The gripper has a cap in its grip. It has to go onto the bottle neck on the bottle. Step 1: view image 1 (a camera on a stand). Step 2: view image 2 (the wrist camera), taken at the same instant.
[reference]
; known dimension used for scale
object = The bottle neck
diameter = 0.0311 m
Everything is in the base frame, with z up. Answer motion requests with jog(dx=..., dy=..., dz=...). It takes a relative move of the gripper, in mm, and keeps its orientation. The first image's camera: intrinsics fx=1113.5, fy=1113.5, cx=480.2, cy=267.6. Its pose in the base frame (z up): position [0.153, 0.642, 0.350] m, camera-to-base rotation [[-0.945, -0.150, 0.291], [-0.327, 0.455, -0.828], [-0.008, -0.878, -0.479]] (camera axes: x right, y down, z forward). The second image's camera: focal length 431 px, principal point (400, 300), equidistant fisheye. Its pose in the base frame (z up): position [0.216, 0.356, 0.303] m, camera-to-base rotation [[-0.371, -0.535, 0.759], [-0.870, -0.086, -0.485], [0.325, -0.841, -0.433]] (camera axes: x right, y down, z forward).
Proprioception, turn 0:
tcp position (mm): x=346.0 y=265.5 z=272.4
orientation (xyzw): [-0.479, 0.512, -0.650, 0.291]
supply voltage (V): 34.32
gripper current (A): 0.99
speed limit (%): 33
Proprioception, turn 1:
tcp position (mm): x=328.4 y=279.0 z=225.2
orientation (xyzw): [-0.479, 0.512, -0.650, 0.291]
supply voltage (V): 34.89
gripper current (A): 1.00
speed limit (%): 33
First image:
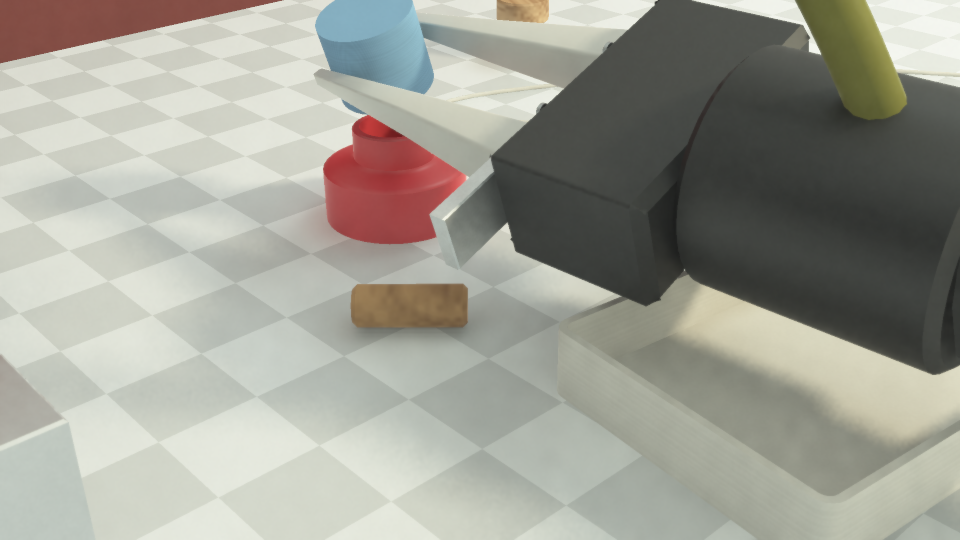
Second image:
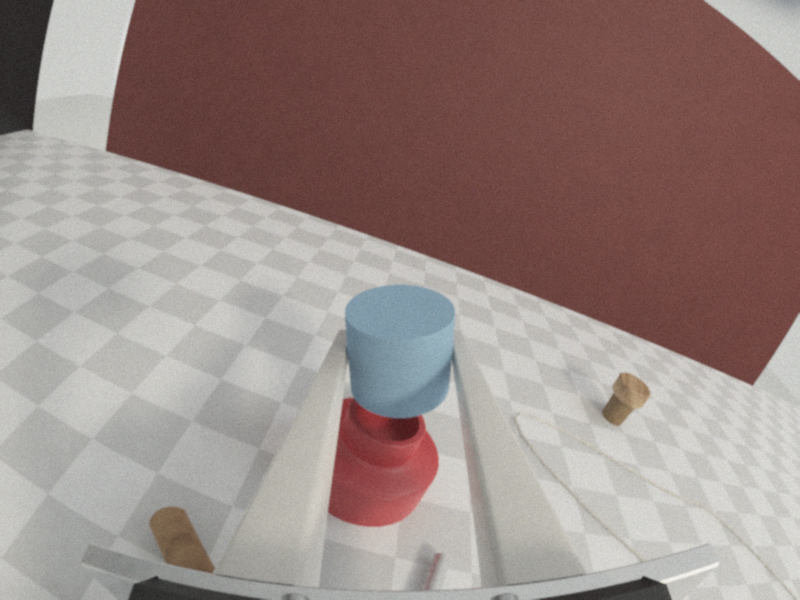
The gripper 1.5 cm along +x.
jog(dx=15.0, dy=0.0, dz=0.0)

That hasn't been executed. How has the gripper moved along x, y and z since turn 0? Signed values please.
x=-17.6 y=13.5 z=-47.2

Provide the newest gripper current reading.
1.00 A

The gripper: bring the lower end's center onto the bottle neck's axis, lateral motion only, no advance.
jog(dx=-1.3, dy=-0.1, dz=0.0)
